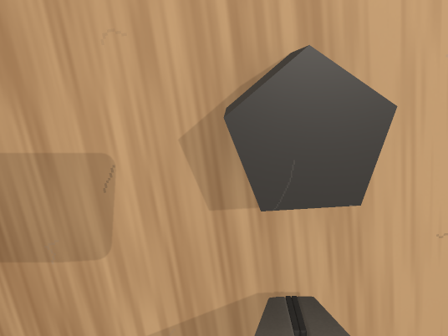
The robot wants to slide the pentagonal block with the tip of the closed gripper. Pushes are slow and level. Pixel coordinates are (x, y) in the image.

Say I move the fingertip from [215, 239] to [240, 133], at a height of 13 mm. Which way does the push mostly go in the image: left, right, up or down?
up

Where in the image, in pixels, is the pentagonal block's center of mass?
[300, 131]

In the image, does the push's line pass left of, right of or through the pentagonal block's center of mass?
Left of it

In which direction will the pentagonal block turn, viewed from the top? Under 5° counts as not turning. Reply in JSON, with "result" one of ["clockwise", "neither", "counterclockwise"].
{"result": "clockwise"}
